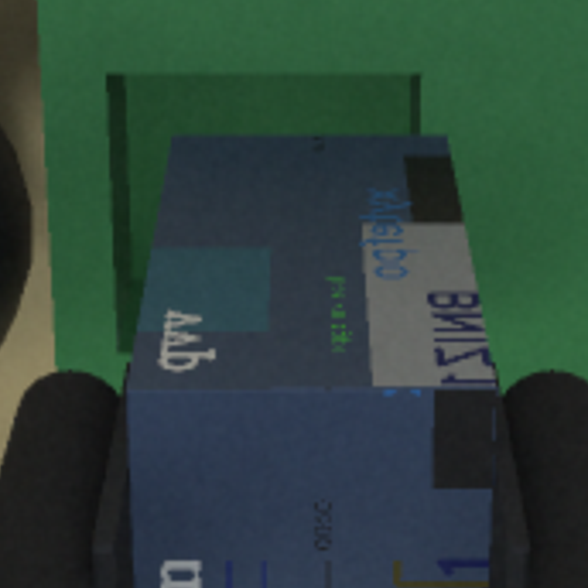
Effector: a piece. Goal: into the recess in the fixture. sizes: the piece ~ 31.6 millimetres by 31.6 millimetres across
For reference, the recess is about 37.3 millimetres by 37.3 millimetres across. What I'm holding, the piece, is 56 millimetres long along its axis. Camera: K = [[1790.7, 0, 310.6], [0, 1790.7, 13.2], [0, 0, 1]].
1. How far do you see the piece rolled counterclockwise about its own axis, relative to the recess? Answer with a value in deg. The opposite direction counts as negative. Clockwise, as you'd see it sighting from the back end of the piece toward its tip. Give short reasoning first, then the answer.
Across its tip, its midline runs from (175, 259) to (443, 258)
Matched to the recess, that would run from (175, 259) to (443, 258)
So it's rolled about 0°
=> 0
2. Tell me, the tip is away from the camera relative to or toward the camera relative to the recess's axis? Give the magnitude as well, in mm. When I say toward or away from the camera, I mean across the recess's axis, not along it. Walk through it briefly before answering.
Tip at (309, 259), recess at (265, 217)
Gap along the axis ≈ 8.0 mm
Pushed straight in, it lands at (309, 229)
Its miss has a component of 10.6 px away from the camera
Scale that way ≈ 7.47 px/mm
Offset = 10.6 / 7.47 = 1.4 mm
=> 1.4 mm away
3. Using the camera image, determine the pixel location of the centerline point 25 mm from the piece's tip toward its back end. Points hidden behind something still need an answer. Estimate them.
(310, 366)
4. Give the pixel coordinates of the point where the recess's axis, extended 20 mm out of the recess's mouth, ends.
(260, 294)
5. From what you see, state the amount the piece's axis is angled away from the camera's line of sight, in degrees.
27
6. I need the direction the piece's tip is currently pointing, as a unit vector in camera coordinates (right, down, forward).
[0.00, -0.32, 0.95]
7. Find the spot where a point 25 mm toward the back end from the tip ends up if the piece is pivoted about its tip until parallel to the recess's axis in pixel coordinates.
(309, 366)
